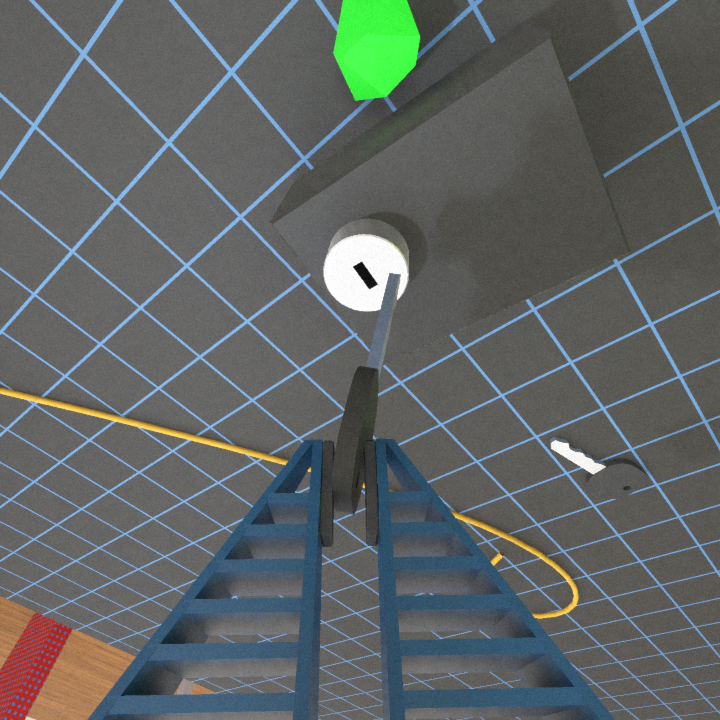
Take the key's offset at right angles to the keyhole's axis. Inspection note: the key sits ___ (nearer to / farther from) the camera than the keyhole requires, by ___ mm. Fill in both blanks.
Nearer to, 7 mm
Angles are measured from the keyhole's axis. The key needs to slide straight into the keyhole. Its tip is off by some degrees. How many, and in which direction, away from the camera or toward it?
16 degrees, toward the camera.
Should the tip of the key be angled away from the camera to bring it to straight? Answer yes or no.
yes
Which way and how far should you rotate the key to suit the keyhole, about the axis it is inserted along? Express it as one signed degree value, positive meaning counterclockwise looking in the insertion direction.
+35°
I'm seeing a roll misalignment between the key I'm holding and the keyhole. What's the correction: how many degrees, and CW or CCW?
35° CCW
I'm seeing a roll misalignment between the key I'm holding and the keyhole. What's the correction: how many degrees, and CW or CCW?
35° CCW
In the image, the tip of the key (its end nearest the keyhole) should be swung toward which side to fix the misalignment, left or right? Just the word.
left
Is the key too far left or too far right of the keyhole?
right
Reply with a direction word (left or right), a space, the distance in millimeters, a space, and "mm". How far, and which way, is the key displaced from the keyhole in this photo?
right 8 mm
